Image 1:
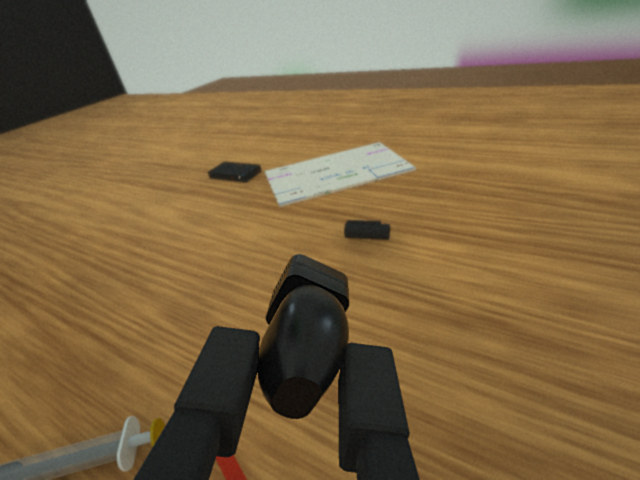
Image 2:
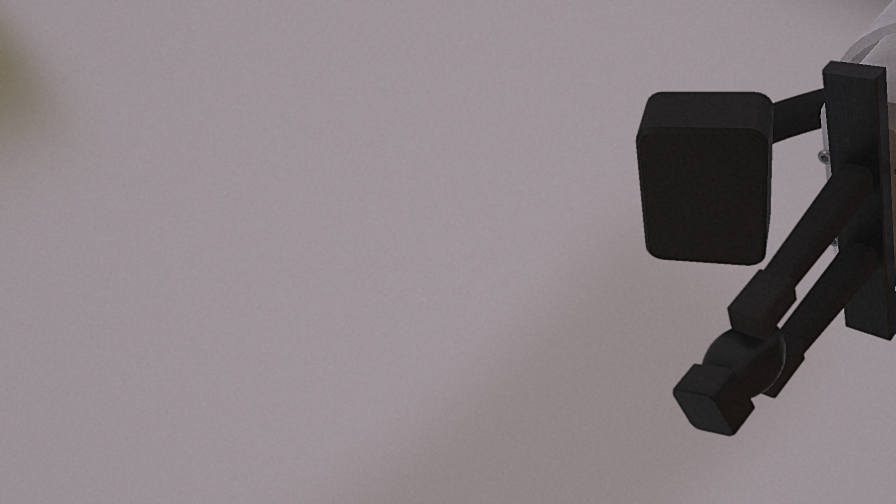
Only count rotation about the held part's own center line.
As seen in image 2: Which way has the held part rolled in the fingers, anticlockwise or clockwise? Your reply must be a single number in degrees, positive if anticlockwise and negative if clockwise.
19.5
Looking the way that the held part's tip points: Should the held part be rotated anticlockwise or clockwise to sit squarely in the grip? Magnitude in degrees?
anticlockwise, 19.5 degrees
